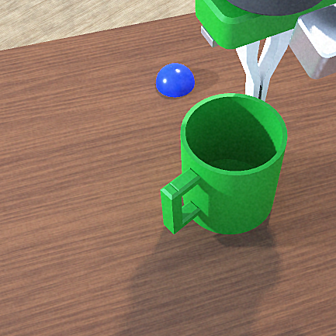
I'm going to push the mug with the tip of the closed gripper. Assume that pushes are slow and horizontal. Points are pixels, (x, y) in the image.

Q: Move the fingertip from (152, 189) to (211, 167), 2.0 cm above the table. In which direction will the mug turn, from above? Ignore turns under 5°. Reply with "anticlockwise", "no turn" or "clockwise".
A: clockwise
